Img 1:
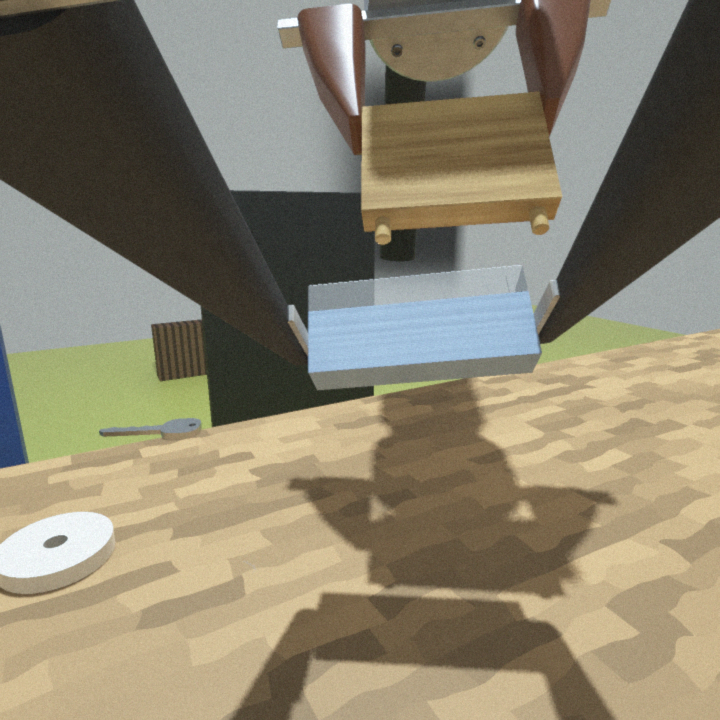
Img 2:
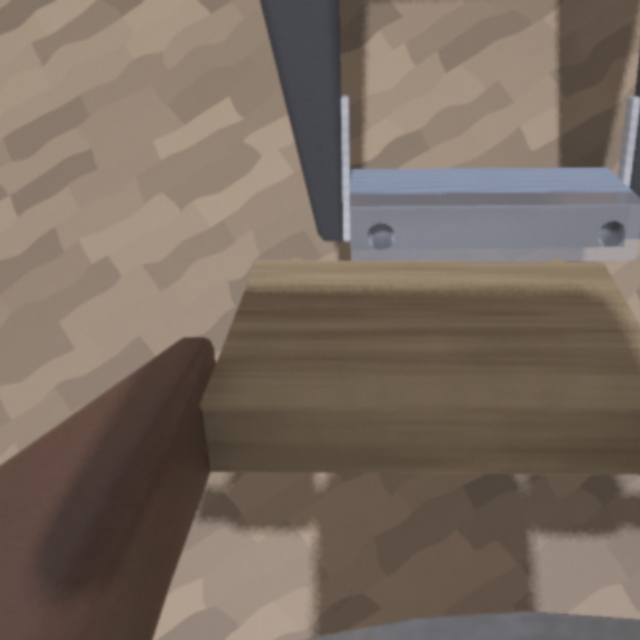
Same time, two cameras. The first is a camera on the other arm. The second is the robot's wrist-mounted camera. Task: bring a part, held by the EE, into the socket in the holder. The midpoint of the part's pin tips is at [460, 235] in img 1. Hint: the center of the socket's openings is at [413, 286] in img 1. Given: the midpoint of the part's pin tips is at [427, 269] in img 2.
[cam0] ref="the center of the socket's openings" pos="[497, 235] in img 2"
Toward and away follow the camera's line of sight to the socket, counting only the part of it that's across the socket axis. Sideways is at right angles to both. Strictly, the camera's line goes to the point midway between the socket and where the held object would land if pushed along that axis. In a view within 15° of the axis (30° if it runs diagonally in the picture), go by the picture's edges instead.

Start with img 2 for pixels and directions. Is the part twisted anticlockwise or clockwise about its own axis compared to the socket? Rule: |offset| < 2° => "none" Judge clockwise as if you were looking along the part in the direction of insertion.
none

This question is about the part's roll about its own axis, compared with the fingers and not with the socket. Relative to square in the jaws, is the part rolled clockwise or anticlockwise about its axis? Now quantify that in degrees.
0°

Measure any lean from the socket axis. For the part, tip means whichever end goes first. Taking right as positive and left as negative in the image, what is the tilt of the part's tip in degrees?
3°

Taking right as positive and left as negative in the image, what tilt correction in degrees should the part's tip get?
-3°

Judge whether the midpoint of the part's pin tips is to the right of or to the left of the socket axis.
left

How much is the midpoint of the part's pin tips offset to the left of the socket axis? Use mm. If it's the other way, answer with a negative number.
15
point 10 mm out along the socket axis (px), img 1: [410, 258]
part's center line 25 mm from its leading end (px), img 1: [454, 174]
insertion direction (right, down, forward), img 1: [0.04, 0.90, -0.43]
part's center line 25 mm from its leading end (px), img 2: [432, 332]
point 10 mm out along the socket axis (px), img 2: [505, 253]
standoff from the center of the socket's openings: 17 mm
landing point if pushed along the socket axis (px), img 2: [420, 237]
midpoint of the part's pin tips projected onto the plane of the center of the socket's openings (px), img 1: [468, 282]
